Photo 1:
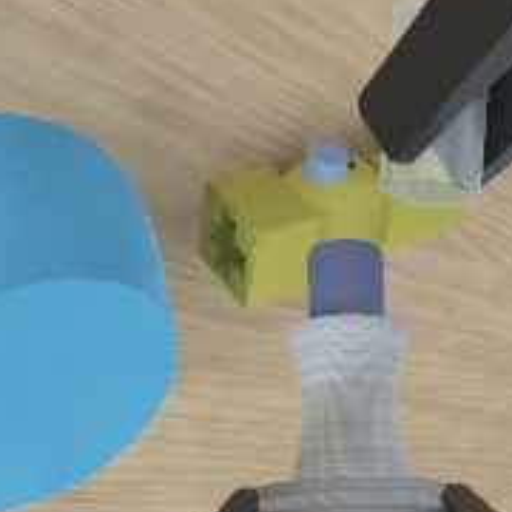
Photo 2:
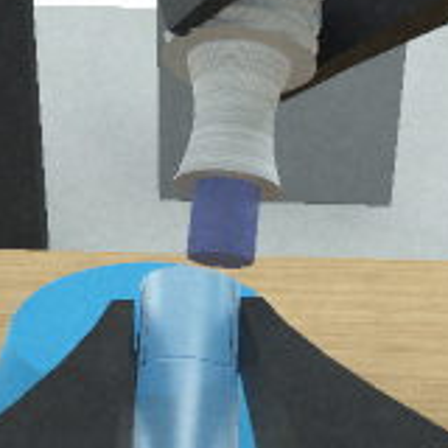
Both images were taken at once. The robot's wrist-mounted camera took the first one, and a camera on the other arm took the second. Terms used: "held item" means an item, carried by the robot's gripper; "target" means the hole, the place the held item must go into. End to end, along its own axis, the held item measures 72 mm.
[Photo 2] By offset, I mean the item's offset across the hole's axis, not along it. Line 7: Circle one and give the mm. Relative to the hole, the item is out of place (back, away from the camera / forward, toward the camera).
Back, away from the camera, 13.4 mm
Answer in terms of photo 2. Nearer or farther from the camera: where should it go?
nearer
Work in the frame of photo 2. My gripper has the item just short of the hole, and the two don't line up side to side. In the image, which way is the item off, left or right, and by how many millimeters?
Right, 5.0 mm
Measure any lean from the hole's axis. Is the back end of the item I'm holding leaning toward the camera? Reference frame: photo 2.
Yes.
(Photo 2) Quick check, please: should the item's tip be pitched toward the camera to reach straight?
Yes
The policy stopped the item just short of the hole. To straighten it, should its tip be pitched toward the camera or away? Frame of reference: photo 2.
Its tip should be pitched toward the camera.
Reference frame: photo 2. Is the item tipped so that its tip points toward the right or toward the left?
Its tip points toward the left.
